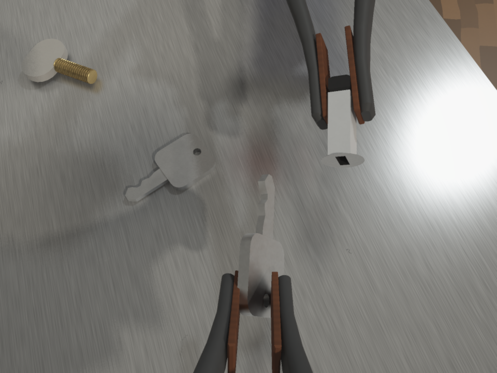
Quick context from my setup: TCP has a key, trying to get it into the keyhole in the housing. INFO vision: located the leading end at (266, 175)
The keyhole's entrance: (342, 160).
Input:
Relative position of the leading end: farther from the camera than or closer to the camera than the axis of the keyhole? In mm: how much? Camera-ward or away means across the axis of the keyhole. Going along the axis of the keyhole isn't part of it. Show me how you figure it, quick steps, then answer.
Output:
Leading end at (266, 175), keyhole at (342, 160)
Gap along the axis ≈ 4.8 mm
Pushed straight in, it lands at (267, 161)
Its miss has a component of 2.0 px farther from the camera
Scale that way ≈ 1.06 px/mm
Offset = 2.0 / 1.06 = 1.9 mm
Answer: Farther, 1.9 mm

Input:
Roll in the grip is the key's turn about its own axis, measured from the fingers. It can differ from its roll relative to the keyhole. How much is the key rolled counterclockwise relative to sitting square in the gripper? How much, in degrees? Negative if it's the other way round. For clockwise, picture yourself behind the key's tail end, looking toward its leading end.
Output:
28

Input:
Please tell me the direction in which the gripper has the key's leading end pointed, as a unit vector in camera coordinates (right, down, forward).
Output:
[0.05, -0.96, 0.28]

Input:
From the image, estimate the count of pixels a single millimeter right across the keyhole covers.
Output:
3.2
